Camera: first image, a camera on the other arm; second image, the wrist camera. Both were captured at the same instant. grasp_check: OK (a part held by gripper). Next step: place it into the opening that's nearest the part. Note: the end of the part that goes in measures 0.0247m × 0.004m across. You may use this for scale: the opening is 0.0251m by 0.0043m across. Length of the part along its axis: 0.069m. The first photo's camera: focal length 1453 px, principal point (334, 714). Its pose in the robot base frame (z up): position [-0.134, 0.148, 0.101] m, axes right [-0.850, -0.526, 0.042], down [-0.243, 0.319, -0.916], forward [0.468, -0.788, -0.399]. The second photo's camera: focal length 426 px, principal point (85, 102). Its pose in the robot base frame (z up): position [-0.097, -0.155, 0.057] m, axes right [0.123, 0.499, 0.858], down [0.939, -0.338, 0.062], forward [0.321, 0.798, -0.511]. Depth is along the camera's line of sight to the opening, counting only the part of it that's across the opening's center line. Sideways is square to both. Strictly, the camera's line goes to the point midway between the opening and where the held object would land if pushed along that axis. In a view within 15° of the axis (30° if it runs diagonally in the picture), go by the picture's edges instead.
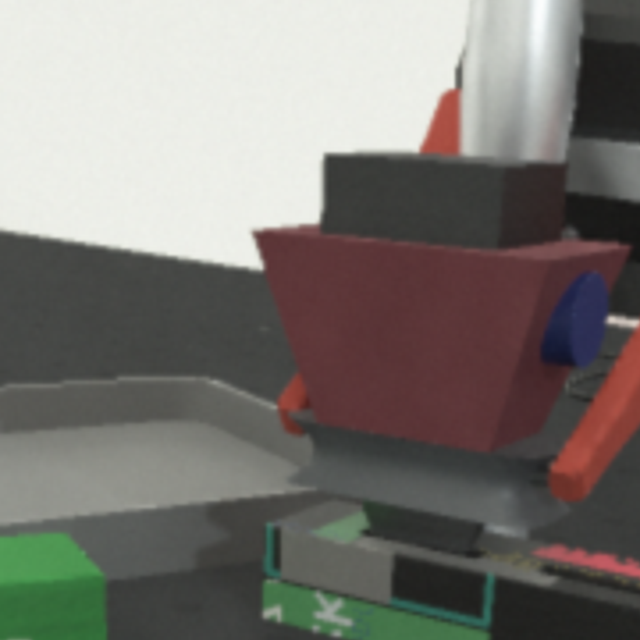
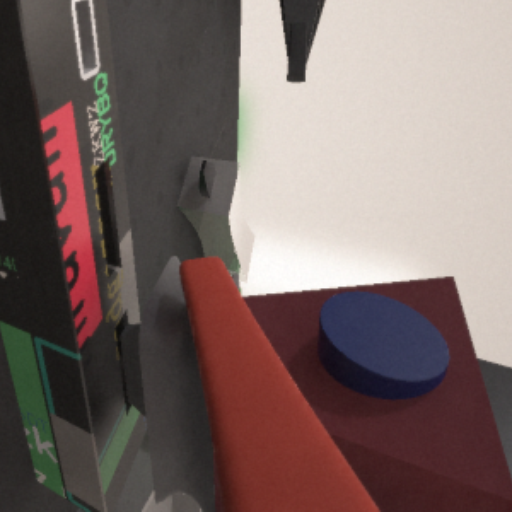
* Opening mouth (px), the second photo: (126, 363)
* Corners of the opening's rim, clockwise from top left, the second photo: (125, 313), (135, 394), (127, 411), (117, 328)
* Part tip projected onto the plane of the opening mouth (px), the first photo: (421, 542)
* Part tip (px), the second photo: (127, 364)
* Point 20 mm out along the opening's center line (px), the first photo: (428, 440)
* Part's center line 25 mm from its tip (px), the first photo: (429, 412)
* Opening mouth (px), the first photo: (421, 542)
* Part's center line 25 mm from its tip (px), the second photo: (242, 411)
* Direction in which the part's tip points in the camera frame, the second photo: [-0.86, -0.06, 0.51]
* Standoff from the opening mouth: 0.2 mm
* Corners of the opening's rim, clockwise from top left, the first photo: (360, 533), (371, 528), (484, 552), (474, 557)
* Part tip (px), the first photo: (421, 541)
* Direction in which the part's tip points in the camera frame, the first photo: [-0.04, 0.92, 0.40]
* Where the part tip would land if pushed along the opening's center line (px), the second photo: (126, 363)
